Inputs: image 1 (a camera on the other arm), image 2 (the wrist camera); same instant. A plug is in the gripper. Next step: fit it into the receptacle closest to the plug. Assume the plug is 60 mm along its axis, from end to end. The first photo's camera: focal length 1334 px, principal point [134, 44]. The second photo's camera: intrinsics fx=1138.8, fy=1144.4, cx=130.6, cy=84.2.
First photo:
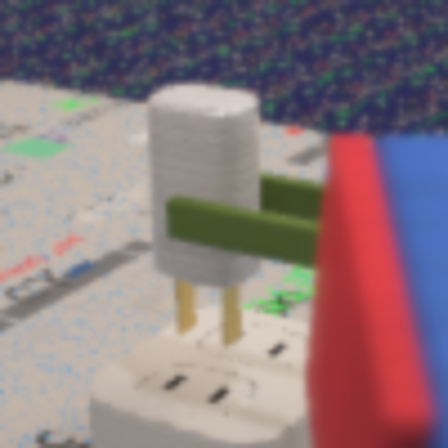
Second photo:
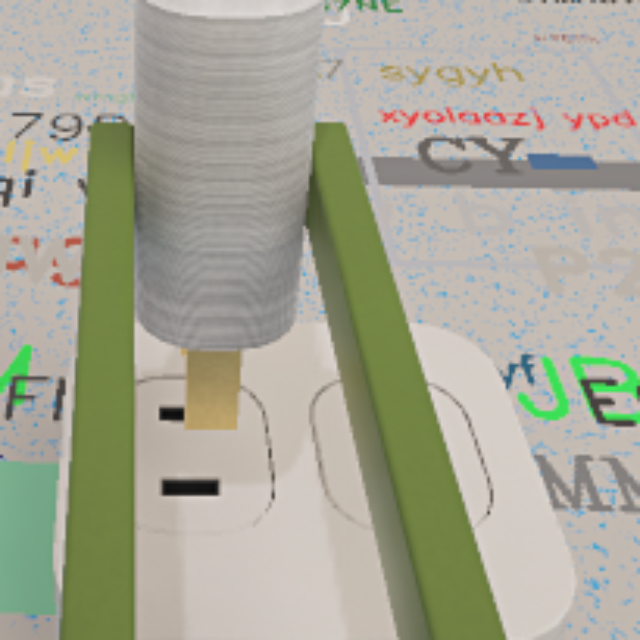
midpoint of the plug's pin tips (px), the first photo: [209, 336]
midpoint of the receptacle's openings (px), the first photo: [196, 388]
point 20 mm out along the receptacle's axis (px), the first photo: [194, 311]
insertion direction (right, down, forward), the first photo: [0.04, 0.97, 0.23]
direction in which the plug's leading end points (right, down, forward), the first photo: [0.04, 0.97, 0.23]
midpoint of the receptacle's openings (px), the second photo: [188, 448]
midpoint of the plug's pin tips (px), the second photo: [207, 389]
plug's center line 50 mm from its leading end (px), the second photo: [223, 35]
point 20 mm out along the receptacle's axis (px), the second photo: [192, 335]
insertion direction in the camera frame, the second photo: [0.00, 0.87, 0.49]
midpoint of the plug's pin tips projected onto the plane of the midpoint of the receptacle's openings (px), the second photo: [204, 464]
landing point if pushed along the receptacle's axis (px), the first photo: [210, 388]
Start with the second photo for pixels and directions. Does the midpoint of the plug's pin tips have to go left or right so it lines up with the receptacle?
left
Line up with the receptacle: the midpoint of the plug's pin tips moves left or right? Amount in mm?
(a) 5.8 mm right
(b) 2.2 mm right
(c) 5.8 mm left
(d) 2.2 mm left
d
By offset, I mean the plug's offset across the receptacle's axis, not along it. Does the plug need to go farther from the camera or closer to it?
Farther from the camera, by 2.6 mm.
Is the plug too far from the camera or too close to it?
Too close to the camera, by 2.6 mm.
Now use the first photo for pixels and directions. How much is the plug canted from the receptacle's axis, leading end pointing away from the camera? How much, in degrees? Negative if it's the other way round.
0
